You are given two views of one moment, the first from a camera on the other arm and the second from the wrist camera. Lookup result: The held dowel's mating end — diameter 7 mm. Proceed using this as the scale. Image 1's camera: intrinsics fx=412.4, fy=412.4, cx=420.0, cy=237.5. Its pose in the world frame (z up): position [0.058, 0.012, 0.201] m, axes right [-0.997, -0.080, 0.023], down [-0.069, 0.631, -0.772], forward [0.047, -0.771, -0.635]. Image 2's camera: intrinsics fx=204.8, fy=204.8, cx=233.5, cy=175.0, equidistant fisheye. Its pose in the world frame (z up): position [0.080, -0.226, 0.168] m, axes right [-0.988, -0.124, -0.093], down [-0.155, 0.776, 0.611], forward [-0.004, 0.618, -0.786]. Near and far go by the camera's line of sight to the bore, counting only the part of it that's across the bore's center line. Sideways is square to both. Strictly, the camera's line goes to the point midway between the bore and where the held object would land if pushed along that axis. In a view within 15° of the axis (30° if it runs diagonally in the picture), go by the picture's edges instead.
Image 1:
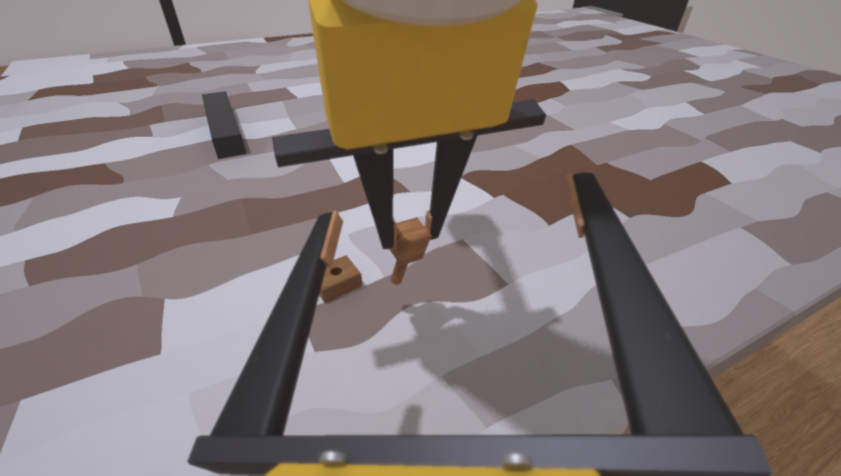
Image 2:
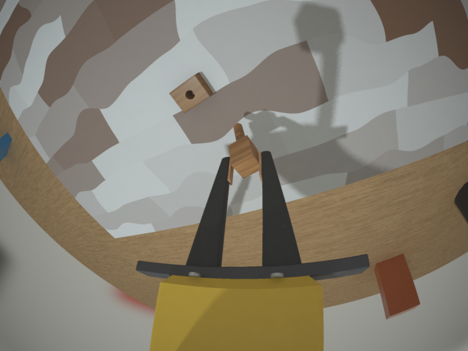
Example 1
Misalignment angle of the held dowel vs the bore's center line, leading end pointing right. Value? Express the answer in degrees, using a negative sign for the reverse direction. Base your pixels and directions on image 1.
-11
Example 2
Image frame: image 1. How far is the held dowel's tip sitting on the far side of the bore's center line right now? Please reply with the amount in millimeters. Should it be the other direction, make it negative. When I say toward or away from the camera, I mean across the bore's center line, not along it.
-26
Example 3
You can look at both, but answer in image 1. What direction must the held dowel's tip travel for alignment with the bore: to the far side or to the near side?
Far side
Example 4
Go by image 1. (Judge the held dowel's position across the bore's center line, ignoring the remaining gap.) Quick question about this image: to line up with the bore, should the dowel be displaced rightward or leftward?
It should be displaced leftward.
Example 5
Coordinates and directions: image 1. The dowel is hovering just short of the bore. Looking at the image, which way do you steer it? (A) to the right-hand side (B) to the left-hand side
B
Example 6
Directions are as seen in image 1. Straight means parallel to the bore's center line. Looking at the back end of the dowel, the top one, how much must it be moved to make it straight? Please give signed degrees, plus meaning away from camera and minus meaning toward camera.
+10°
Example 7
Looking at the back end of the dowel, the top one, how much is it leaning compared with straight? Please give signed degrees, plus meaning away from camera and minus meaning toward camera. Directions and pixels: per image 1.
-10°
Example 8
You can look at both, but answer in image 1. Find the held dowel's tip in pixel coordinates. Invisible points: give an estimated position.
(395, 280)
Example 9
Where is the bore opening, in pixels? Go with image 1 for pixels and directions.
(336, 271)
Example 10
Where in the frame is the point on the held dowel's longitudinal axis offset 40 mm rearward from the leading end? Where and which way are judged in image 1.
(410, 236)
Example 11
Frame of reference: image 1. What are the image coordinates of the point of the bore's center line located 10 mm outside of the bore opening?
(334, 259)
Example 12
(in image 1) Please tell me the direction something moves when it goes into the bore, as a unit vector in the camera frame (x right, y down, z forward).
[-0.02, 0.77, 0.63]
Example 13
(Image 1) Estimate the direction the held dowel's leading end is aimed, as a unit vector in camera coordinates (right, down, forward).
[-0.24, 0.66, 0.71]
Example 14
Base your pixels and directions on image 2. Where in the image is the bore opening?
(190, 94)
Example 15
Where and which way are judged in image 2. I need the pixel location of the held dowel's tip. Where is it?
(237, 126)
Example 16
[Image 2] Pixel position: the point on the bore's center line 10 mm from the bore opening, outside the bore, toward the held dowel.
(186, 98)
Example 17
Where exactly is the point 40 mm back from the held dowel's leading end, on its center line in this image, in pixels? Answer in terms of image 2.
(246, 161)
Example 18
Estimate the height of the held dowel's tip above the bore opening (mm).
12 mm
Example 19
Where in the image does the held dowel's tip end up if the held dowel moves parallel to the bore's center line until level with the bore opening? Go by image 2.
(238, 120)
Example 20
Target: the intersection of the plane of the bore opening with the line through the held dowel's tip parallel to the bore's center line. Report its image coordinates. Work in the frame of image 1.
(396, 294)
